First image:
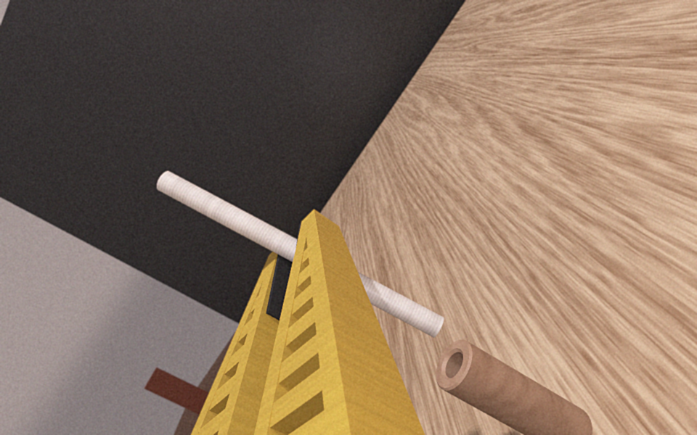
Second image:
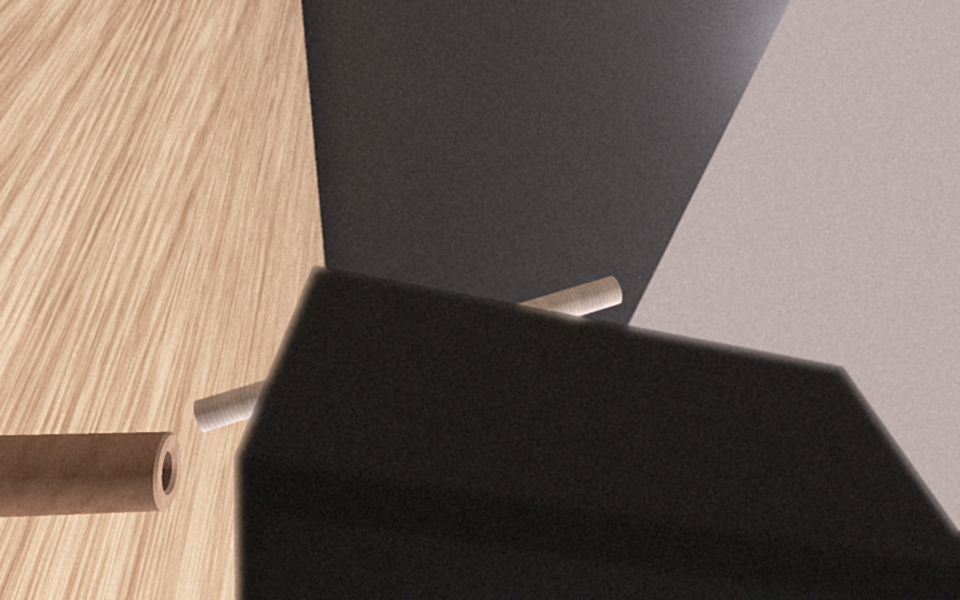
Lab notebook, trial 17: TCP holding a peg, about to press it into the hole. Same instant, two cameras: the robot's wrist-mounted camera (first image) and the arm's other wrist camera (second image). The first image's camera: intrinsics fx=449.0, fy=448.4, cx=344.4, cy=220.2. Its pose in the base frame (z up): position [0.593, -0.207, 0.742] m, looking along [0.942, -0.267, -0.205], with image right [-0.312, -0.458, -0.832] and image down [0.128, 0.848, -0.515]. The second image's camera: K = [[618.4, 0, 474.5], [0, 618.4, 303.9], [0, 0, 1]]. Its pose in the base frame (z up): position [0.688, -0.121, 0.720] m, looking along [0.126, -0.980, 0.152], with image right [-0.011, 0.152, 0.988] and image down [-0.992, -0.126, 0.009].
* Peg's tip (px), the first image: x=438, y=327
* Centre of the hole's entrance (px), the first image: x=452, y=363
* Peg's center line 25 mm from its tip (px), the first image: x=338, y=273
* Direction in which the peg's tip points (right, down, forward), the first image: [0.88, 0.46, -0.08]
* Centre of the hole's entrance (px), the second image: x=169, y=470
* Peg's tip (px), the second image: x=199, y=416
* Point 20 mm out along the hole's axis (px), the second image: x=315, y=466
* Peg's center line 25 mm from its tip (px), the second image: x=358, y=367
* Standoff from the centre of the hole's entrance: 2.0 mm
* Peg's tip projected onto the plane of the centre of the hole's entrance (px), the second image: x=185, y=416
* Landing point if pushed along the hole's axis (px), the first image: x=445, y=331
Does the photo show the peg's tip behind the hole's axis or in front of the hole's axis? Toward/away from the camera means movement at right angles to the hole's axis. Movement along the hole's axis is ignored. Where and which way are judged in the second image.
Behind
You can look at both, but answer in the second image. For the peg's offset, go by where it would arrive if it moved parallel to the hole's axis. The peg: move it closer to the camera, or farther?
Closer
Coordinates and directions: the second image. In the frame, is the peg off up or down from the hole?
up
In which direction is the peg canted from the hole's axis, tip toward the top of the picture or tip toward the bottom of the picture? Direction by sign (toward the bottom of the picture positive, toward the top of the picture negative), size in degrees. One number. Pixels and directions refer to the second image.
+17
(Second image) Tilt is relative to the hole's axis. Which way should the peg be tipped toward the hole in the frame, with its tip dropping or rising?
rising
